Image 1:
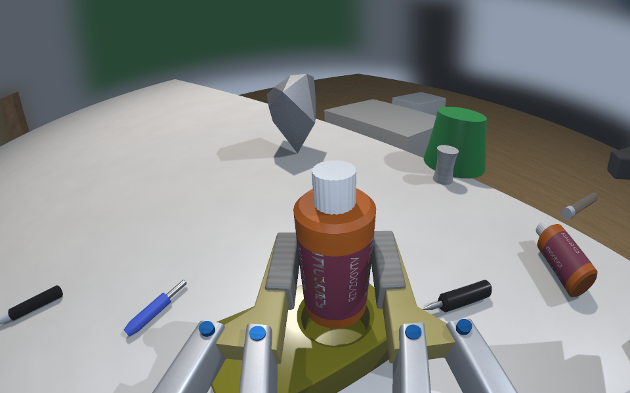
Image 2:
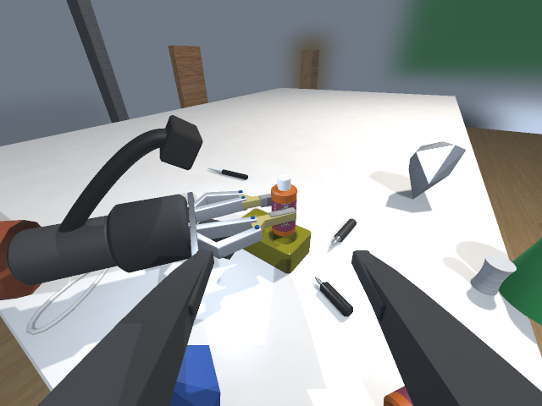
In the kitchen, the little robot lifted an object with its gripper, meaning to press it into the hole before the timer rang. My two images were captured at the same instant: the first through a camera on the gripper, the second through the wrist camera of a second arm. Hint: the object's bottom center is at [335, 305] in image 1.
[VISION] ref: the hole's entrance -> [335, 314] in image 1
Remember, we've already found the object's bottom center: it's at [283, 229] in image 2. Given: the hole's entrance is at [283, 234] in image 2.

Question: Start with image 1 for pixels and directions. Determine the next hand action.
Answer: It's lined up and straight, so guide it straight in.
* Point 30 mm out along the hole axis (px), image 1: [335, 271]
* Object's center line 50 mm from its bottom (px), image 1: [334, 217]
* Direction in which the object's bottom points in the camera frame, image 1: [0.05, 0.85, 0.53]
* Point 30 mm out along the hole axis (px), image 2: [283, 213]
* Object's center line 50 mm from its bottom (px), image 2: [284, 193]
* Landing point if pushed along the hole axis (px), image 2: [283, 234]
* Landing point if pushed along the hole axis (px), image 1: [335, 313]
